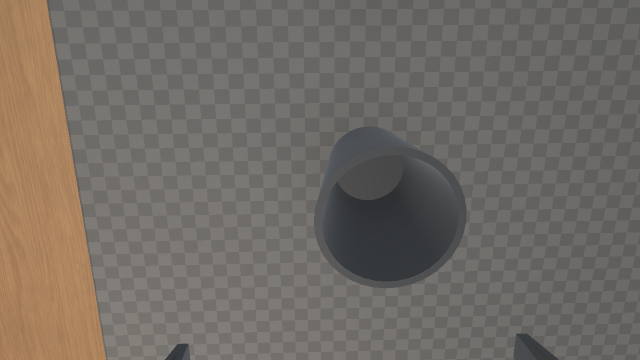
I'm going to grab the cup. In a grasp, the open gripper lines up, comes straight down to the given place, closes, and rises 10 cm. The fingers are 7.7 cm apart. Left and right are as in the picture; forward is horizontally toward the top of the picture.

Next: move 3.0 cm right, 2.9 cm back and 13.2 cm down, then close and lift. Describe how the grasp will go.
It's held firmly, and lifts cleanly.

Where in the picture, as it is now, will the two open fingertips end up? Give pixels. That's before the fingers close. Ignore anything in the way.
(309, 230) and (464, 227)

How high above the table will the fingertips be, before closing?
5.5 cm

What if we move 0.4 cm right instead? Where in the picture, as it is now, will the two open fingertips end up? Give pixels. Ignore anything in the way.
(205, 354) and (529, 344)

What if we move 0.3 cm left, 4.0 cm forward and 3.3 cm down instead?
(192, 153) and (475, 147)

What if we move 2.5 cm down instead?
(207, 298) and (481, 290)

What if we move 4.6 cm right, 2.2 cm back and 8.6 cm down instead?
(349, 262) and (536, 257)

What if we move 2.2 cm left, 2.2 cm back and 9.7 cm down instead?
(189, 252) and (370, 247)
